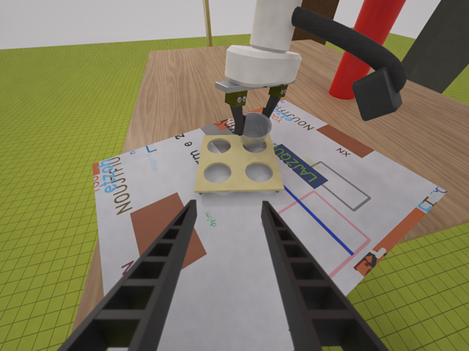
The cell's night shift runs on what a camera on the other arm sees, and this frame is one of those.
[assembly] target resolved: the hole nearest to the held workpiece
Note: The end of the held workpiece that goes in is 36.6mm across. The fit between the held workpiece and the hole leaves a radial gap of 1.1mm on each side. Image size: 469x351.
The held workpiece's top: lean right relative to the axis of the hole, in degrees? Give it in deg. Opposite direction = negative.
1
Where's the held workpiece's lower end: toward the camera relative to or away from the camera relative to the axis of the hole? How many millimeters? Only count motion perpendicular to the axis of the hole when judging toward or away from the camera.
Can't tell exactly from this view: probably between 4.0 mm away and 15.0 mm away. A closer look or another angle would help.
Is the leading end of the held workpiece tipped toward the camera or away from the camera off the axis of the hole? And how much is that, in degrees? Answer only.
13° away
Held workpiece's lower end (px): (252, 139)
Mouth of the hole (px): (254, 144)
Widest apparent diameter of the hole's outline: 24 px
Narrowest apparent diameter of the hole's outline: 15 px
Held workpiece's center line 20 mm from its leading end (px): (253, 130)
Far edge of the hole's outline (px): (255, 137)
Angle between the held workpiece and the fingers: 22°
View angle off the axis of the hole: 51°
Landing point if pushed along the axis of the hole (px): (252, 142)
